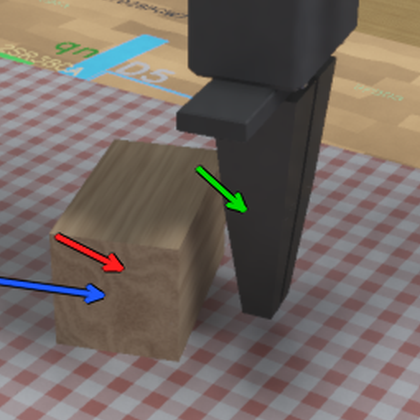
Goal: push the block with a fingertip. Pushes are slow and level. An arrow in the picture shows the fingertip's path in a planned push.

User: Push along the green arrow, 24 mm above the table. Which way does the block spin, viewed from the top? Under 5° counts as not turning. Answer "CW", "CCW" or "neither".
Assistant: CW
